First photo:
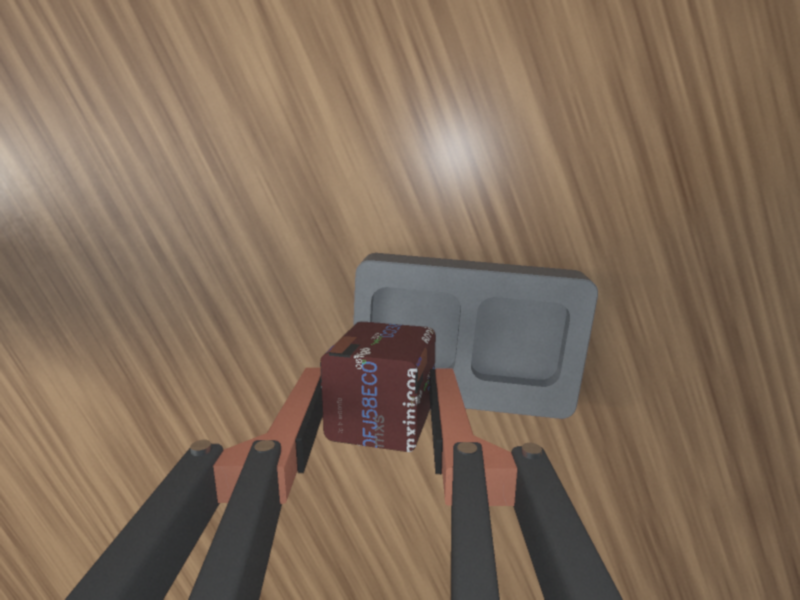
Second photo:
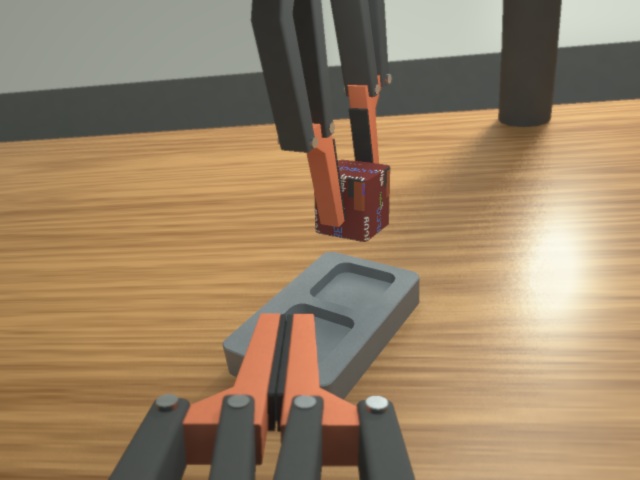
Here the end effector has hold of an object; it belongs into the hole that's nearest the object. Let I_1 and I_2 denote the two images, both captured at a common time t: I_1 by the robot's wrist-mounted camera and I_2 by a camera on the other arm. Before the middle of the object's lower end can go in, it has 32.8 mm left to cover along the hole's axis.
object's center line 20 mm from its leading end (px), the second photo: (352, 191)
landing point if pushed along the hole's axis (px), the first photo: (403, 331)
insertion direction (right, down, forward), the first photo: [0.09, -0.29, 0.95]
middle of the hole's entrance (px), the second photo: (352, 284)

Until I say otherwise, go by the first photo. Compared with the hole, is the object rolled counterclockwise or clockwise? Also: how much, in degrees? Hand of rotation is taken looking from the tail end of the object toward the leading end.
4° counterclockwise

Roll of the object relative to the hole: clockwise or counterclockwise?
counterclockwise
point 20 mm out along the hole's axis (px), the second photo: (350, 253)
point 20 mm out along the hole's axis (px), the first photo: (409, 350)
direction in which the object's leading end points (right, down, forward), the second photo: [0.03, 0.93, 0.38]
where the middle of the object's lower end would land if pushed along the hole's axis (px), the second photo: (356, 280)
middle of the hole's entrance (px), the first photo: (413, 332)

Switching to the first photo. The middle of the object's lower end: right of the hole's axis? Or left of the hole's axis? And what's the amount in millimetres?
4.3 mm left

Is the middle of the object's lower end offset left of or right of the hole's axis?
left
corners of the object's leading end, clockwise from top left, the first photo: (355, 321), (434, 328), (433, 403), (357, 394)
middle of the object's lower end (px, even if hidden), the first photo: (394, 362)
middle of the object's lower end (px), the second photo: (352, 228)

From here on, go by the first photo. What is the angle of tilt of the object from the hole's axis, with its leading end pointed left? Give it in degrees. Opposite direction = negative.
-8

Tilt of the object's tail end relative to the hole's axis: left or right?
left

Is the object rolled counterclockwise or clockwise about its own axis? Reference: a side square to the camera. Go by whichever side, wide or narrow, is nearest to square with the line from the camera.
counterclockwise
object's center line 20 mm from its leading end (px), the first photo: (378, 386)
